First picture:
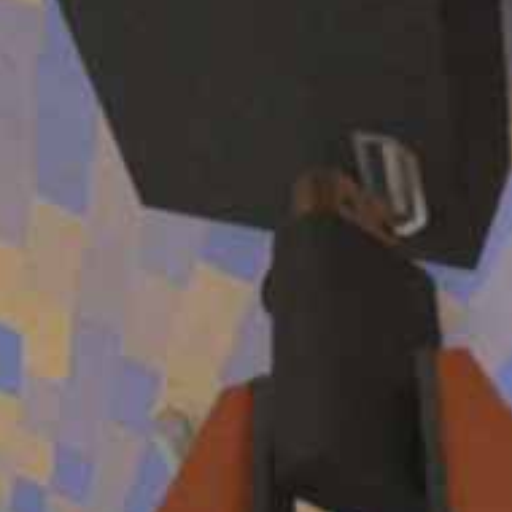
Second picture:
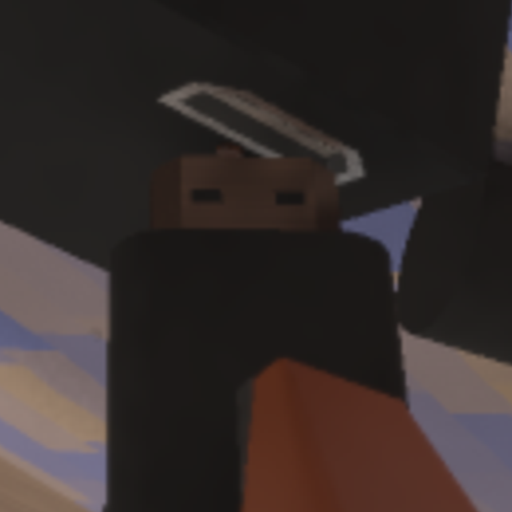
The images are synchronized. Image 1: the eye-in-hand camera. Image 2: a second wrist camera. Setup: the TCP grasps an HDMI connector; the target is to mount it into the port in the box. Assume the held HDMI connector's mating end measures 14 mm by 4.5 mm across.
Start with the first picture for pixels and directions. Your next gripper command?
Swing the HDMI connector's tail end 20° left and 9° to the far side, pivoting on its tip. Twist it 36° clockwise, as seen from its tail end. Shift the HDMI connector 4 mm right and 3 mm to the near side. Then push it straight in.
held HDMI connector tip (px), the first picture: x=351, y=198
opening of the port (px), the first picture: x=392, y=186
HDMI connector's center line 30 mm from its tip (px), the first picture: x=364, y=430
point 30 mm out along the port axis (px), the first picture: x=296, y=412
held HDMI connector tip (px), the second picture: x=243, y=174
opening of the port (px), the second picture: x=273, y=133
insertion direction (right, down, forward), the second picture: [0.22, -0.86, 0.46]
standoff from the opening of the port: 2 mm
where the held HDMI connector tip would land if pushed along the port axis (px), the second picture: x=248, y=153
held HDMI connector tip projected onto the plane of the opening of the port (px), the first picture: x=356, y=186
